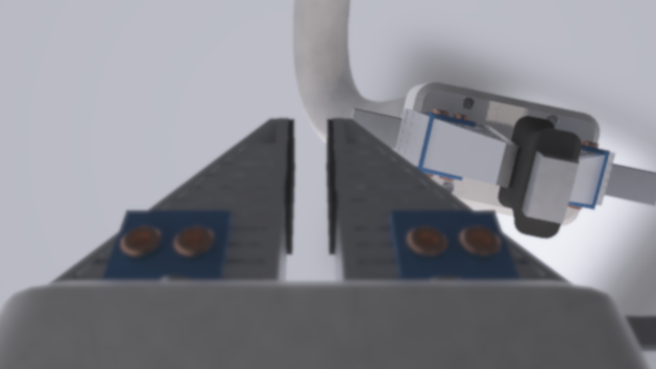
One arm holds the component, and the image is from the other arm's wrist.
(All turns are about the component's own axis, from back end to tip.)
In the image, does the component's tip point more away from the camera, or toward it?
Toward

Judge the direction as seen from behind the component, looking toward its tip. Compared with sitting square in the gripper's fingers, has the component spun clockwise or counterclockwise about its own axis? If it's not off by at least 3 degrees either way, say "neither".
neither
